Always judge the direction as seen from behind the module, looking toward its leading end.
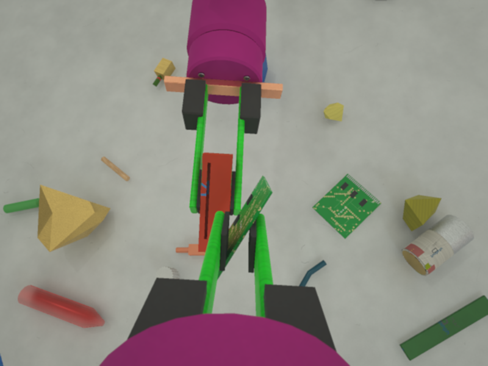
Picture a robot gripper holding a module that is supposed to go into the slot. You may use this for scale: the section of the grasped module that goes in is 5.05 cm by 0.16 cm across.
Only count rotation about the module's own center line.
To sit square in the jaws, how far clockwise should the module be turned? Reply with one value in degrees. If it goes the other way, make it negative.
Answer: -28

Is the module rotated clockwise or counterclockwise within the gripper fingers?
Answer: clockwise
